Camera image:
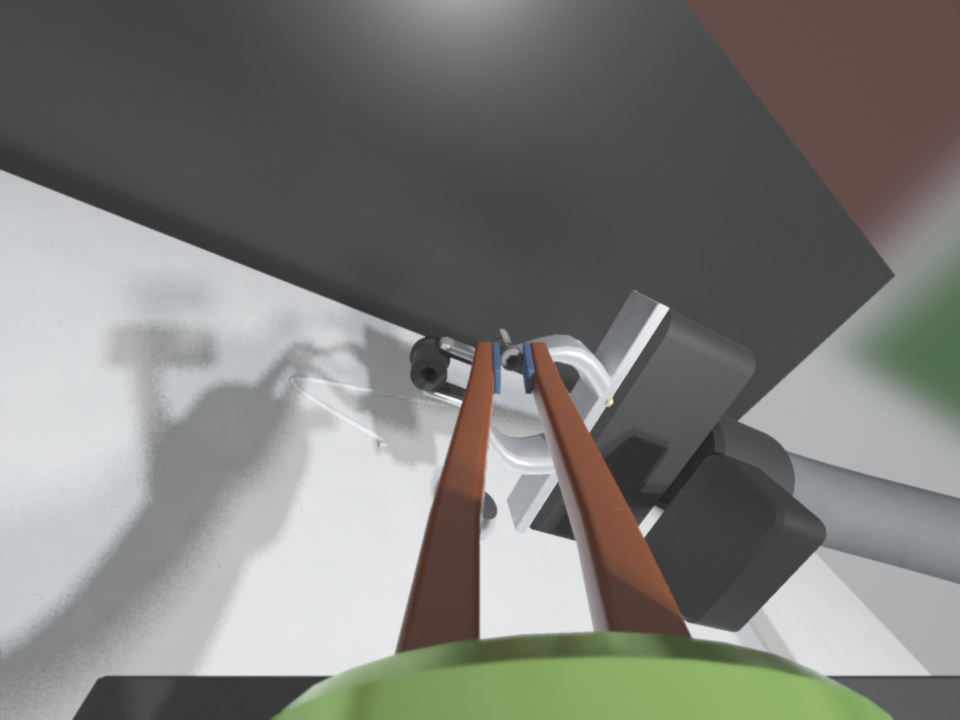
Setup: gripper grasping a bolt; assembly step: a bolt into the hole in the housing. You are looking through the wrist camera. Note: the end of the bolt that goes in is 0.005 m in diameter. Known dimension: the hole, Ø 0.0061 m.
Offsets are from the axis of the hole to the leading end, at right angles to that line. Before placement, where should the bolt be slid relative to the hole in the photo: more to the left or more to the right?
It should be slid more to the left.
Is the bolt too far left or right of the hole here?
right
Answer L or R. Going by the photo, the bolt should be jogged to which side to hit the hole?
L
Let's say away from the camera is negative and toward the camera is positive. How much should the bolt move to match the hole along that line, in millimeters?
-13.7 mm
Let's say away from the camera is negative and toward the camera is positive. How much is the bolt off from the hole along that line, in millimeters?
+13.7 mm
